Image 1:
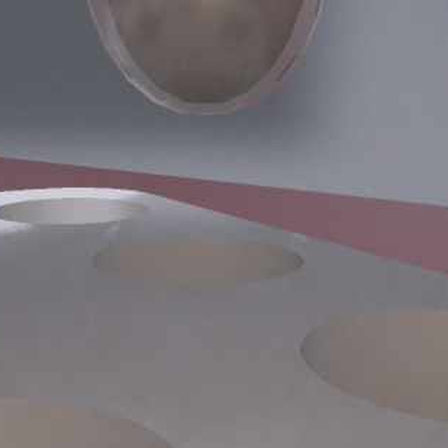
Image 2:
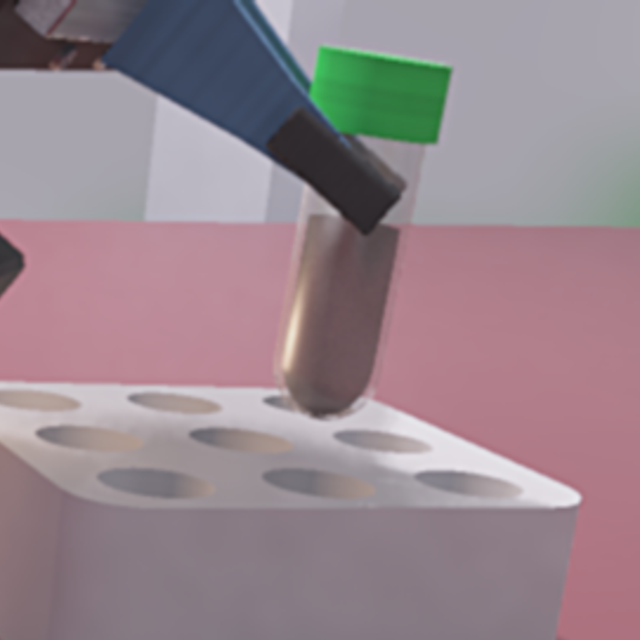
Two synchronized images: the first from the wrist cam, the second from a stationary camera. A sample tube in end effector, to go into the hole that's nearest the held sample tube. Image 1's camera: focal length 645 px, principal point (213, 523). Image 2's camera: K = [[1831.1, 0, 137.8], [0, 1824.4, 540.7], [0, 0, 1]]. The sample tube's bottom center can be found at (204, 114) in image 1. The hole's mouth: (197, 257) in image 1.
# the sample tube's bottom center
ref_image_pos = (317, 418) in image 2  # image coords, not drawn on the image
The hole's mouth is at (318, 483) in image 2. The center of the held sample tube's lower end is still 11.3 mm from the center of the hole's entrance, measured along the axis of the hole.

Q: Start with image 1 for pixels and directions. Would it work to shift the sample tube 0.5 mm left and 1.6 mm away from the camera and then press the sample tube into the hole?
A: No. Tilt the sample tube's top 3° towards the camera, pivoting on its bottom. Then make that move, and slide it straight in.
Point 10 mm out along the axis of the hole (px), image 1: (197, 131)
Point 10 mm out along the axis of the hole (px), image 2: (326, 426)
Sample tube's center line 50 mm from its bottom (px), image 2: (374, 118)
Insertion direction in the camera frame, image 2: [-0.11, 0.96, 0.27]
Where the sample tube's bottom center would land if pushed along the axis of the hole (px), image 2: (308, 482)
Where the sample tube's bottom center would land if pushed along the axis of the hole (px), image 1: (203, 261)
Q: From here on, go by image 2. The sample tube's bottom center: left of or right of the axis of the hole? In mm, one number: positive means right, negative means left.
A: -1.6
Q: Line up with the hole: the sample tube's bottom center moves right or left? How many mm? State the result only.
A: Right, 1.6 mm
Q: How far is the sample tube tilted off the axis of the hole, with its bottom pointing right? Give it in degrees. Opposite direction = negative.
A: -3
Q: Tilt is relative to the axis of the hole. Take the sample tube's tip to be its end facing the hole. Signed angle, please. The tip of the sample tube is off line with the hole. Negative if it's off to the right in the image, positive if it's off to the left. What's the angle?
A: 3°
